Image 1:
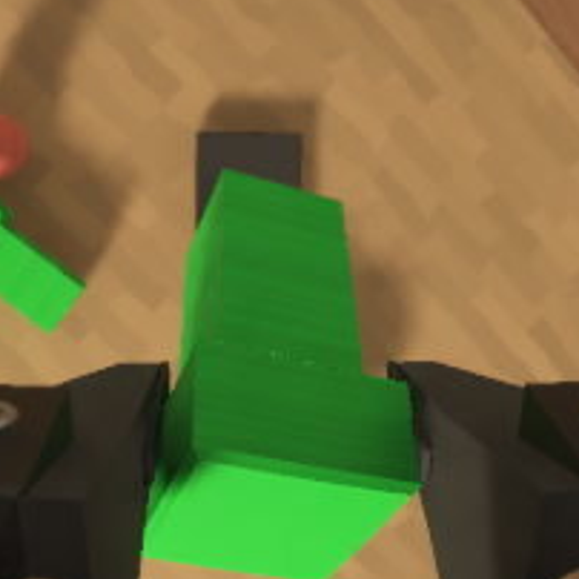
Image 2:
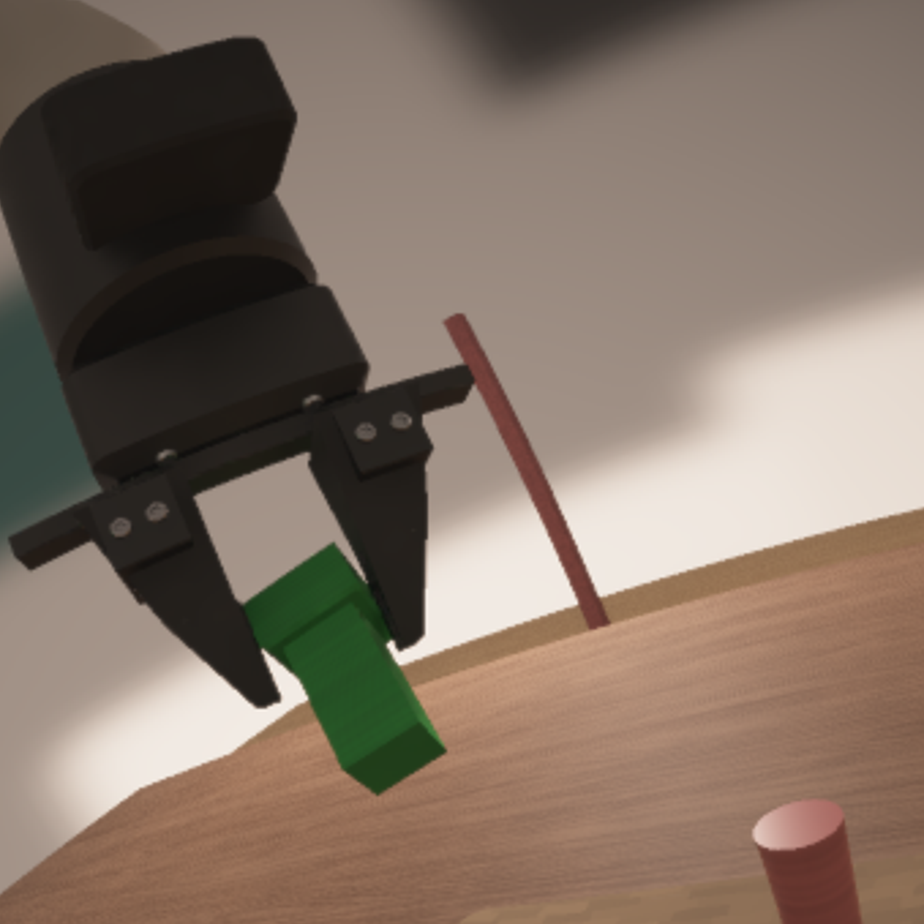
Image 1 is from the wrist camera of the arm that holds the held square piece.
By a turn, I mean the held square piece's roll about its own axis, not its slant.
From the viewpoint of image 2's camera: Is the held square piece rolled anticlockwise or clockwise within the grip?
Anticlockwise
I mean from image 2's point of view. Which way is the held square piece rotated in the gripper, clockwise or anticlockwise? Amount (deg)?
Anticlockwise, 19°
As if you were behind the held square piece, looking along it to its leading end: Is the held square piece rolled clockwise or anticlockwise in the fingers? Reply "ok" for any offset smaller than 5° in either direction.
Clockwise
